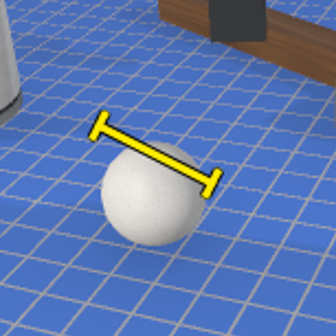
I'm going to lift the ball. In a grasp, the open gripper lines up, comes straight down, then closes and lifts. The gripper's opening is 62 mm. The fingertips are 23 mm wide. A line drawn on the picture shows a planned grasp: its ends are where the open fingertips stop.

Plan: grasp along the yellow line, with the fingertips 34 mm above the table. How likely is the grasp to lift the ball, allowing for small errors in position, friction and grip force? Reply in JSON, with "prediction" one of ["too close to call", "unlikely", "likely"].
{"prediction": "unlikely"}
